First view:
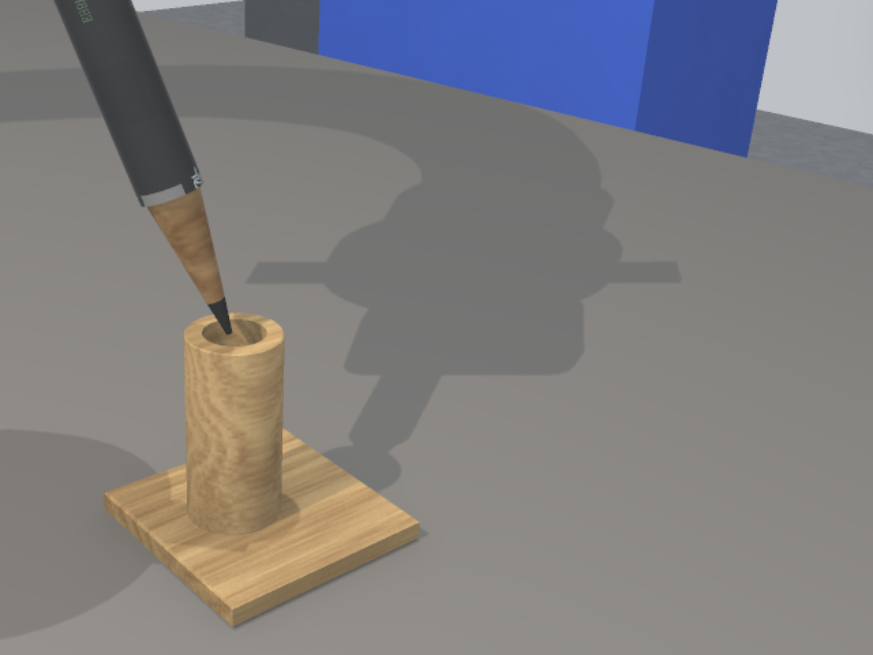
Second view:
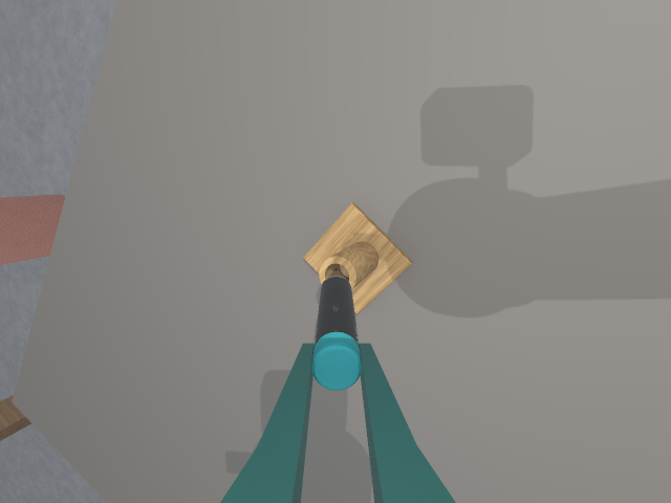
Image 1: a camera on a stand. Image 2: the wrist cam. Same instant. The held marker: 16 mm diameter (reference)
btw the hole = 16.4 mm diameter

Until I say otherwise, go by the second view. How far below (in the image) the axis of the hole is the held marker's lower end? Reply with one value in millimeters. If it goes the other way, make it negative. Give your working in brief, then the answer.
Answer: Leading end at [336, 270], hole at [336, 276]
Gap along the axis ≈ 1.8 mm
Pushed straight in, it lands at [337, 269]
Its miss has a component of 6.9 px up in the image
Scale that way ≈ 1.54 px/mm
Offset = 6.9 / 1.54 = 4.5 mm
=> -4.5
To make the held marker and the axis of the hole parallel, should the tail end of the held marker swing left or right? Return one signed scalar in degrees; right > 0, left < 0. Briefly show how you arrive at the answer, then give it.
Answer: Leading end at [336, 270]
50 mm back along its center line: [336, 297]
If it were straight, that would be at [299, 294]
The difference has a component of 34.5 px right
At about 1.87 px/mm, that's 34.5 / 1.87 = 18.4 mm
Its tail end leans asin(18.4 / 50) = 22° that way, so its leading end points left
=> -22
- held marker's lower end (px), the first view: [229, 333]
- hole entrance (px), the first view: [234, 332]
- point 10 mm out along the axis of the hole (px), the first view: [234, 296]
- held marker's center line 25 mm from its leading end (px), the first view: [192, 242]
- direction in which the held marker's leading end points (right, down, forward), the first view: [0.30, 0.88, 0.36]
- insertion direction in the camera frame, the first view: [-0.07, 0.91, 0.42]
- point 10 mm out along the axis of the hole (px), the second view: [330, 280]
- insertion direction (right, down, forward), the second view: [0.37, -0.20, 0.91]
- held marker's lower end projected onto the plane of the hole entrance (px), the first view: [229, 339]
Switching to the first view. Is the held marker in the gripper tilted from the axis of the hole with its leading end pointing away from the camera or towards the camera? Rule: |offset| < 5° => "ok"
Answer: towards
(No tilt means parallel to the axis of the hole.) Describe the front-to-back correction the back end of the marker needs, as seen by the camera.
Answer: Leaning toward the camera
